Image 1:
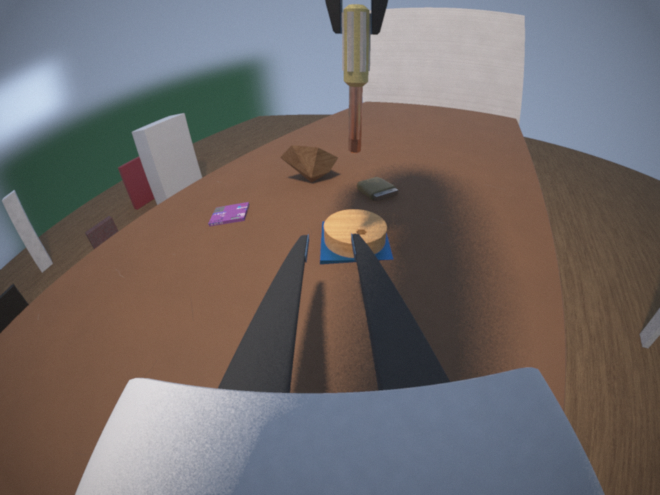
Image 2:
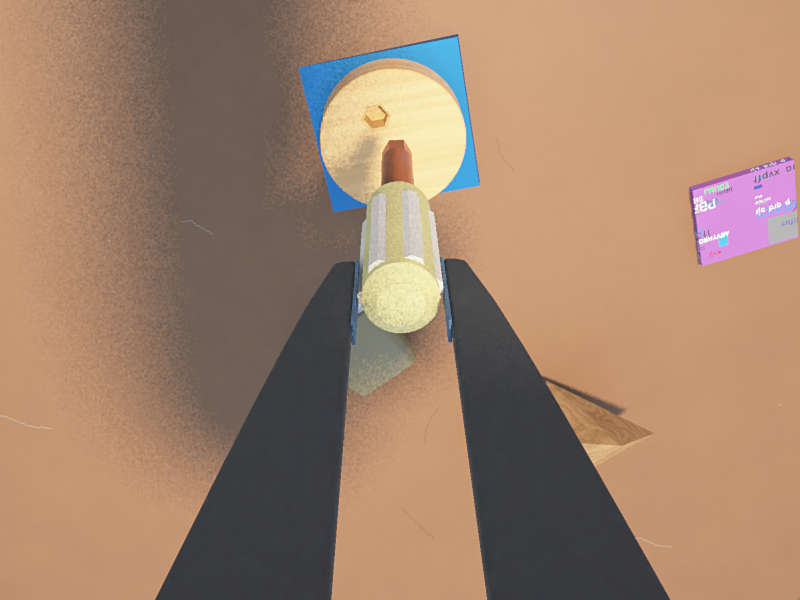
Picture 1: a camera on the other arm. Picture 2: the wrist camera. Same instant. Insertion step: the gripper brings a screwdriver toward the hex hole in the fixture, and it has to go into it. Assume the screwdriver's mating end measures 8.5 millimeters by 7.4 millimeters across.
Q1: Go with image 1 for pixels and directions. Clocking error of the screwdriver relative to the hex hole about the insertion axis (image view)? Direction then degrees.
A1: CW 9 deg

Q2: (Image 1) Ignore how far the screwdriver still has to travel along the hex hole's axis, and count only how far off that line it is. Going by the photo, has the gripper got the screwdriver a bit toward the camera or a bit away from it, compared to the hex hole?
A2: A bit toward the camera, 13.6 mm.

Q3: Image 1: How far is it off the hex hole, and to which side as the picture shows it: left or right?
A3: 7.1 mm to the left

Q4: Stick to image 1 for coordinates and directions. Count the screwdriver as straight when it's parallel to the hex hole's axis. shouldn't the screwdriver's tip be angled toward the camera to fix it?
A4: yes
